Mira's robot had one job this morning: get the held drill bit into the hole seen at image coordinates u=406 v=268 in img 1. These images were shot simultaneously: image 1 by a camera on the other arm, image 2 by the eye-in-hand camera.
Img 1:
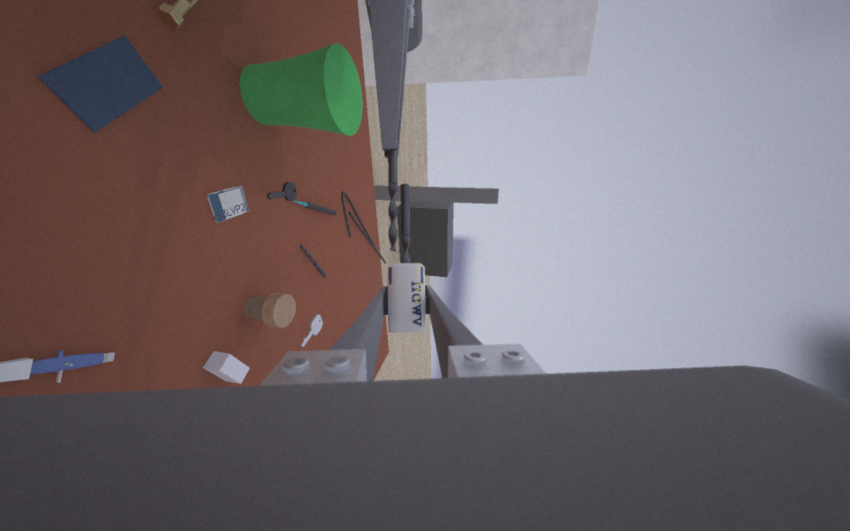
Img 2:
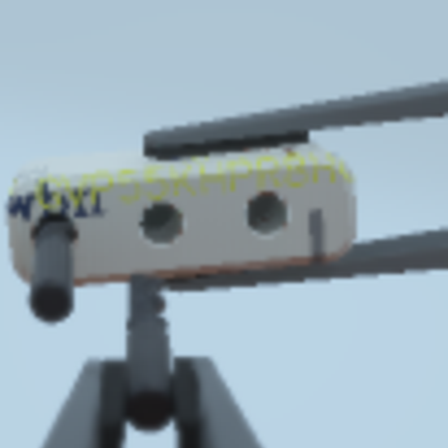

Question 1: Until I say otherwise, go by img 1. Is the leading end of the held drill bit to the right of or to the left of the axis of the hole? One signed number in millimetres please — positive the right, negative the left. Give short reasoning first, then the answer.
Leading end at (393, 250), hole at (406, 268)
Gap along the axis ≈ 10.7 mm
Pushed straight in, it lands at (393, 269)
Its miss has a component of 12.7 px to the left
Scale that way ≈ 1.76 px/mm
Offset = 12.7 / 1.76 = 7.2 mm
Answer: -7.2
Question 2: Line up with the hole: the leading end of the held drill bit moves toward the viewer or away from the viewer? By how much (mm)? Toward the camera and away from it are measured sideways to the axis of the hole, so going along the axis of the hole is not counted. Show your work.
Leading end at (393, 250), hole at (406, 268)
Gap along the axis ≈ 10.7 mm
Pushed straight in, it lands at (393, 269)
Its miss has a component of 0.5 px away from the viewer
Scale that way ≈ 0.14 px/mm
Offset = 0.5 / 0.14 = 3.6 mm
Answer: 3.6 mm toward
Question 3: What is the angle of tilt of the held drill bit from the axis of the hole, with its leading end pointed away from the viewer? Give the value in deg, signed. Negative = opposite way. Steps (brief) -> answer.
Leading end at (393, 250)
50 mm back along its center line: (392, 168)
If it were straight, that would be at (392, 166)
The difference has a component of 1.6 px away from the viewer
At about 0.68 px/mm, that's 1.6 / 0.68 = 2.4 mm
Its tail end leans asin(2.4 / 50) = 3° that way, so its leading end points toward the viewer
Answer: -3
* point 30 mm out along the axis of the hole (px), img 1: (405, 216)
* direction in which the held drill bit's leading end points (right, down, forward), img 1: [0.02, 0.99, -0.13]
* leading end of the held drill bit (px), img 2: (146, 284)
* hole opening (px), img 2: (161, 224)
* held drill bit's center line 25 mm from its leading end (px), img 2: (147, 317)
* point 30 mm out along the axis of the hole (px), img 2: (174, 255)
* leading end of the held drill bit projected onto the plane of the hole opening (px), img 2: (143, 271)
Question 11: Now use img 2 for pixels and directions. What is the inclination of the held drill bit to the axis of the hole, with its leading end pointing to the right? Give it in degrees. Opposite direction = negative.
3
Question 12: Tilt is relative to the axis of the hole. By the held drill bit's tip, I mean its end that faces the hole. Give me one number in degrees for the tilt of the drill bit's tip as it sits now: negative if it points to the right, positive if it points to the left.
-3°
